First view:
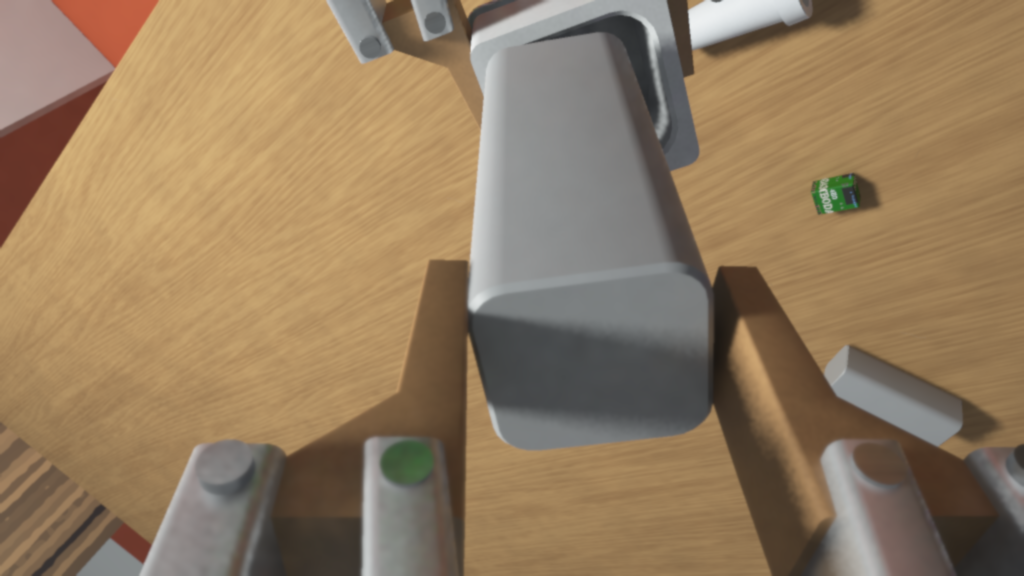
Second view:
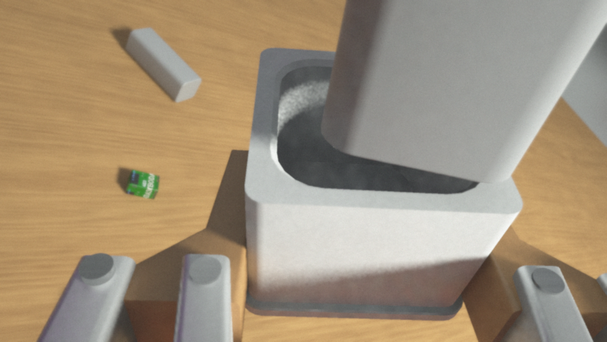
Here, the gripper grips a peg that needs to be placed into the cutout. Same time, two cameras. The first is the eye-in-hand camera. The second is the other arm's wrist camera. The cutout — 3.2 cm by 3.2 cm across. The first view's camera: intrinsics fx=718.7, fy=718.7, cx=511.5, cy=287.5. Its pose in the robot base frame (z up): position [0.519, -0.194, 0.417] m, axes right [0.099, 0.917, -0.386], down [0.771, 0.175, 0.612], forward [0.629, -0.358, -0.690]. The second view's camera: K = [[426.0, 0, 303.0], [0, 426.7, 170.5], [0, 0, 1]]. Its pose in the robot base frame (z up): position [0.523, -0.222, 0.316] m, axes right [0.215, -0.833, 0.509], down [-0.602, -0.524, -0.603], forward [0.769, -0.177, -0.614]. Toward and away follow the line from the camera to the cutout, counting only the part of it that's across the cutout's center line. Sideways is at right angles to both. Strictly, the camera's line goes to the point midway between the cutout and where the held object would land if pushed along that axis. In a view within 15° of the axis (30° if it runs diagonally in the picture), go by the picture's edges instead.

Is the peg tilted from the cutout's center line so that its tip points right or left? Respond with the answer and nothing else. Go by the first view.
right
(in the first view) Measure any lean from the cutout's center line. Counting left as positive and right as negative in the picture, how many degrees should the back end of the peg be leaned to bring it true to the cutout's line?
-3°
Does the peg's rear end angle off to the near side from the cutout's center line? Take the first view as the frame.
no
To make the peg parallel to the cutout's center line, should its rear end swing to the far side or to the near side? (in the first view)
near side
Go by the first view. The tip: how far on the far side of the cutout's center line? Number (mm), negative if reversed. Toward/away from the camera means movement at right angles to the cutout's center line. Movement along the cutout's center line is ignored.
-3.5
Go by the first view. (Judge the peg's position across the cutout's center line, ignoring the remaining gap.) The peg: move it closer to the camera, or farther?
Farther
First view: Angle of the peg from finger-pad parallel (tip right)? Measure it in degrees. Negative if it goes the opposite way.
2
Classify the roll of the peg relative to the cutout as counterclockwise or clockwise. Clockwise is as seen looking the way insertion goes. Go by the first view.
clockwise
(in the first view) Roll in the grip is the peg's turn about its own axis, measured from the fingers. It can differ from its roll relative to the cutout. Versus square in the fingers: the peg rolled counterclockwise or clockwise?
counterclockwise
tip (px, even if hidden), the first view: [561, 105]
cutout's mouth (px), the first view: [589, 107]
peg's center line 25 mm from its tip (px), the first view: [568, 162]
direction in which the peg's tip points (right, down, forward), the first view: [0.00, -0.60, 0.80]
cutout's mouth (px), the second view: [371, 116]
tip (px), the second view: [411, 116]
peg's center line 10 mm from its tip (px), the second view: [432, 60]
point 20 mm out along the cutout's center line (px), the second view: [400, 2]
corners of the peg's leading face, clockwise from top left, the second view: [339, 63], [480, 91], [510, 188], [321, 149]
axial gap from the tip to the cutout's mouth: 3.1 mm
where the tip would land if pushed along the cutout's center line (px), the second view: [407, 131]
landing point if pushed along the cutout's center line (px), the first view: [559, 101]
